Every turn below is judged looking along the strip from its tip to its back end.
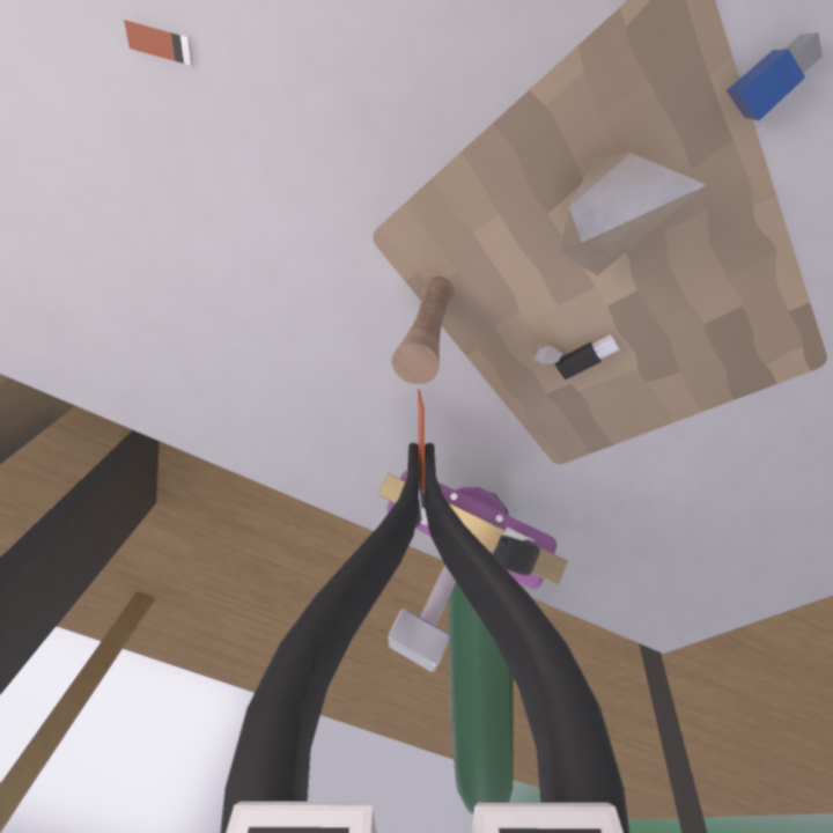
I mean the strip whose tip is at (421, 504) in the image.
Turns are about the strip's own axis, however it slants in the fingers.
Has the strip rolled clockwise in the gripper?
Yes

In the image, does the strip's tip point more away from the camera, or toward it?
Away

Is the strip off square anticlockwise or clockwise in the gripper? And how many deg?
Clockwise, 5°
